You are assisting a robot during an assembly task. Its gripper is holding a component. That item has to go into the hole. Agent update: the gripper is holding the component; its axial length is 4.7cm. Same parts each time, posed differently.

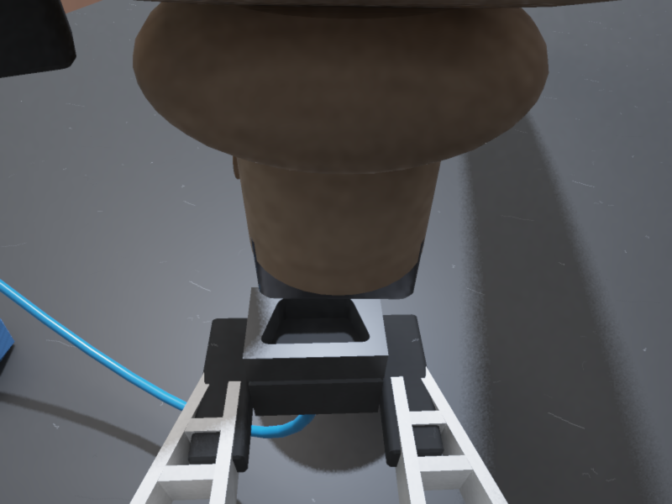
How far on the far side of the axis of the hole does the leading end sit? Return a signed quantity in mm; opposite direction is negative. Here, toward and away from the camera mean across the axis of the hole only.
-11.1

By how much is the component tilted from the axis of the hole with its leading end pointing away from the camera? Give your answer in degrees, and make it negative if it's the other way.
0.0

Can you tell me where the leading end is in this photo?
(336, 269)

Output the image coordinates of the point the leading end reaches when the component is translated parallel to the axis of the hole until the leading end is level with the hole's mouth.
(333, 368)

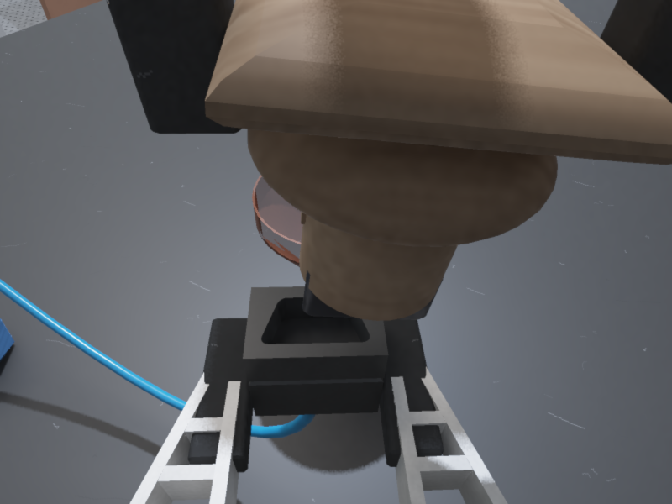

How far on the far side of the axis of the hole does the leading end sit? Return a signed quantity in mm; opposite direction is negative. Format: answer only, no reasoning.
-4.3

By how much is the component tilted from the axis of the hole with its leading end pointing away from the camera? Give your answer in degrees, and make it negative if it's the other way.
2.1

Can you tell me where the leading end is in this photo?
(362, 292)

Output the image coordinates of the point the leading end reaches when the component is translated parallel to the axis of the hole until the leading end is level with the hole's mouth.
(357, 338)

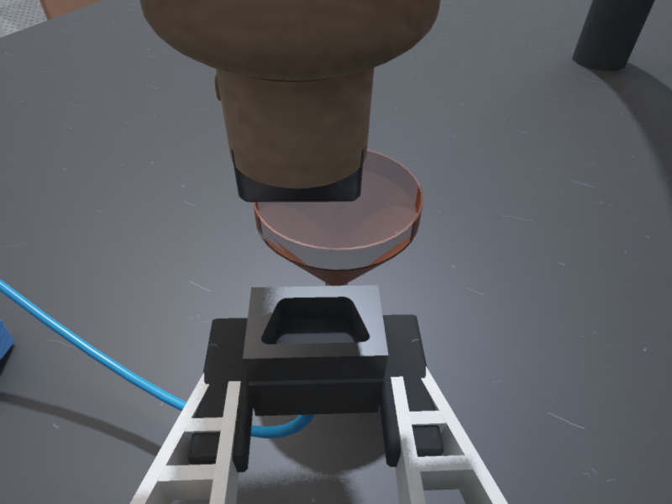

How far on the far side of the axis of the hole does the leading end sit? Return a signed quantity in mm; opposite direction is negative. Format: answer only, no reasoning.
11.0

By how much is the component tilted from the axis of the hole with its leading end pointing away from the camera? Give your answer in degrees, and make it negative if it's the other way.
1.8

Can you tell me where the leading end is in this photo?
(300, 182)

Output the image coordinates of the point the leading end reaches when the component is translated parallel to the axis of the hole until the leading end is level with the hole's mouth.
(304, 278)
